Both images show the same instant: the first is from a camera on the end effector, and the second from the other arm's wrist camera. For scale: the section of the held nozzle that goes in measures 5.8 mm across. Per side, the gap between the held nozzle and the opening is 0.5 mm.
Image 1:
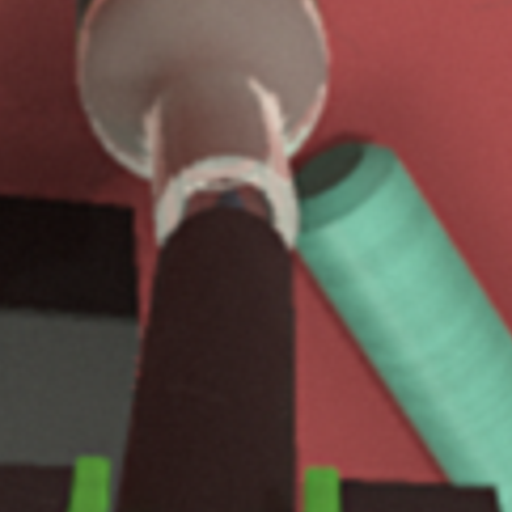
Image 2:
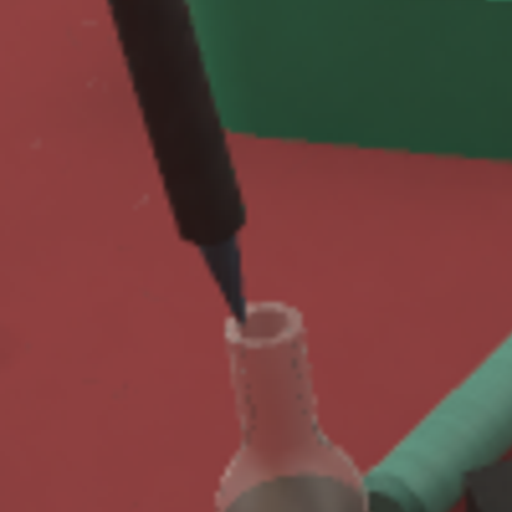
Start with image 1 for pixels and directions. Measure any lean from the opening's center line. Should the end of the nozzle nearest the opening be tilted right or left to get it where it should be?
left
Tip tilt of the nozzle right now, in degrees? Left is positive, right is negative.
-4°
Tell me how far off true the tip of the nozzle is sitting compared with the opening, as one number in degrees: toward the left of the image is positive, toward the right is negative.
-4°
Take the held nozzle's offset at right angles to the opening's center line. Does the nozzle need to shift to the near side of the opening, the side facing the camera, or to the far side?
far
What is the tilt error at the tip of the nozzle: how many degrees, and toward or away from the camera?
8° away from the camera
